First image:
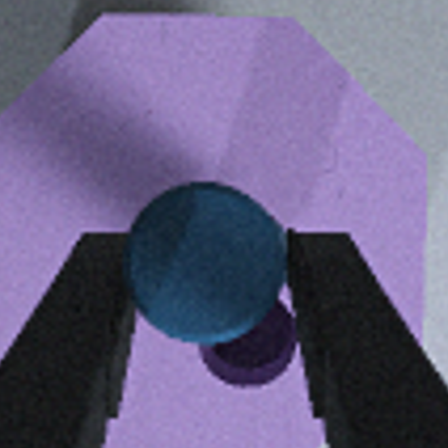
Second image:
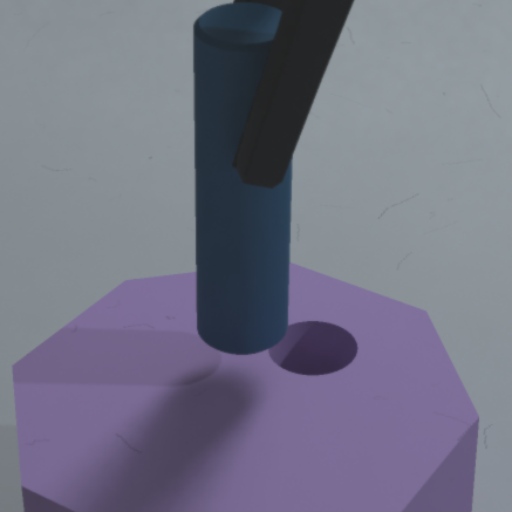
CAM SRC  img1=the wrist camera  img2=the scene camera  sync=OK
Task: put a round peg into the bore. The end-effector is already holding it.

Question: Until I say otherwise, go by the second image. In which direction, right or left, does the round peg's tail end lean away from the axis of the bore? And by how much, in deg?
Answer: 1.1° right

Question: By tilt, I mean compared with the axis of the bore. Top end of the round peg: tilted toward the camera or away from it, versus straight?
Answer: Toward

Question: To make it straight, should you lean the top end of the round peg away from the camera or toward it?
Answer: away

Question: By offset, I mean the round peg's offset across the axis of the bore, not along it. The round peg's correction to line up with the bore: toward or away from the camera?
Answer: Away

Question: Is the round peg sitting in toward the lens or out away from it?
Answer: in
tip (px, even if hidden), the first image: (241, 257)
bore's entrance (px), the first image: (247, 338)
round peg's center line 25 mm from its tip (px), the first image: (227, 259)
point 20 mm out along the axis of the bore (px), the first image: (246, 350)
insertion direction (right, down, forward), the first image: [0.04, 0.00, 1.00]
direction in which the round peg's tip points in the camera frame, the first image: [0.09, -0.01, 1.00]
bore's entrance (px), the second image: (312, 347)
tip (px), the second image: (242, 329)
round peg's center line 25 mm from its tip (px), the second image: (243, 197)
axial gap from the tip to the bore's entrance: 6.2 mm
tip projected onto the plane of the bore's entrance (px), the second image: (242, 360)
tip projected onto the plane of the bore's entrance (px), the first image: (242, 257)

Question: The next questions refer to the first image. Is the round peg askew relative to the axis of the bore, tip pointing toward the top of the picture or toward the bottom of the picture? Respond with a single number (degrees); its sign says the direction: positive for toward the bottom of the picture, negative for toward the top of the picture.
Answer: -0.5
